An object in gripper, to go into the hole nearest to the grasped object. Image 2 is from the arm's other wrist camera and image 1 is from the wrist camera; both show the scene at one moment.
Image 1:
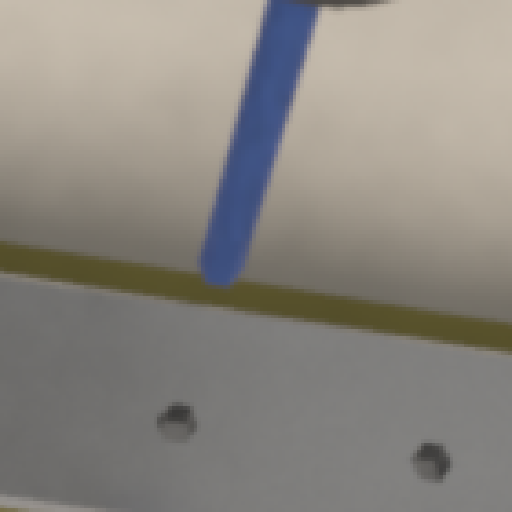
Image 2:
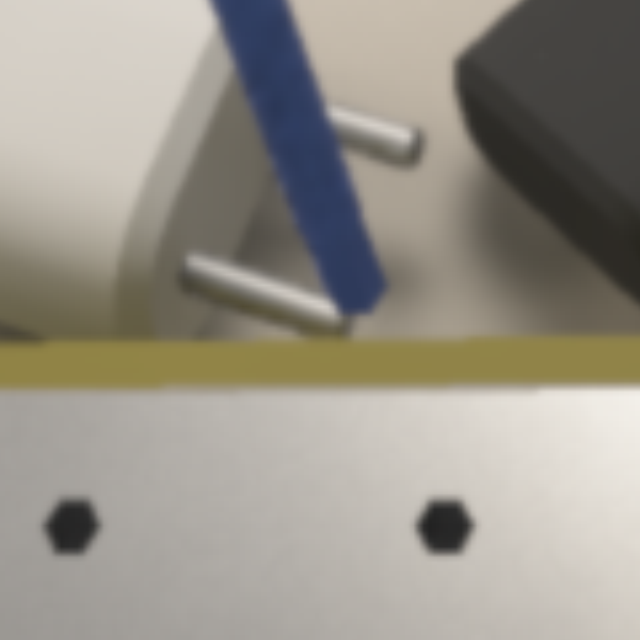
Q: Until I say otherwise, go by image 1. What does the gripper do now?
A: It's lined up and straight, so guide it straight in.
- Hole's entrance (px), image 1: [177, 423]
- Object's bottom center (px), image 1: [220, 267]
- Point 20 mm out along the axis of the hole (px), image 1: [198, 347]
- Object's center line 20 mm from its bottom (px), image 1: [248, 167]
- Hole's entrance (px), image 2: [444, 526]
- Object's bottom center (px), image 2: [356, 289]
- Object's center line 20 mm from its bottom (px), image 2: [299, 136]
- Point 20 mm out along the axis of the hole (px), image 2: [401, 408]
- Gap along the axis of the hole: 38.1 mm
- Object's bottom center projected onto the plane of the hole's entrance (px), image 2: [444, 528]
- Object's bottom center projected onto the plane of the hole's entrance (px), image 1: [177, 422]
